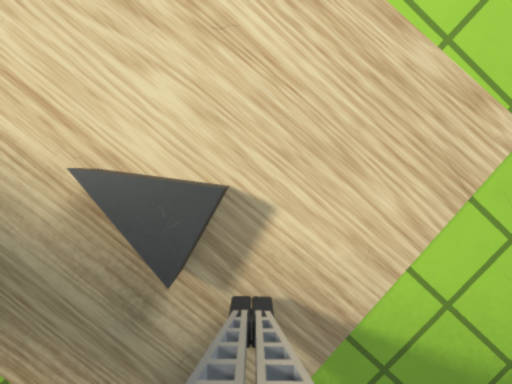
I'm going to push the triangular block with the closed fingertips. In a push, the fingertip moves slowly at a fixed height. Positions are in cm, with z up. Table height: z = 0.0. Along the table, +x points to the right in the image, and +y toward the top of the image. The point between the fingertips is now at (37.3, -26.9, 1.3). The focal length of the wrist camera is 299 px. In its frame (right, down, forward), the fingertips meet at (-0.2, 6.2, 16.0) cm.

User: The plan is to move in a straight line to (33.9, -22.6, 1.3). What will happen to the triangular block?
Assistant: It slides along with almost no turn.

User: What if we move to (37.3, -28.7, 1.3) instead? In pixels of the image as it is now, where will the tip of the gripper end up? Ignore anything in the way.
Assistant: (251, 339)

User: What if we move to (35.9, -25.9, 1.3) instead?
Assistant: (224, 289)

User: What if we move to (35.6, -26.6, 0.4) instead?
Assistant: (220, 295)
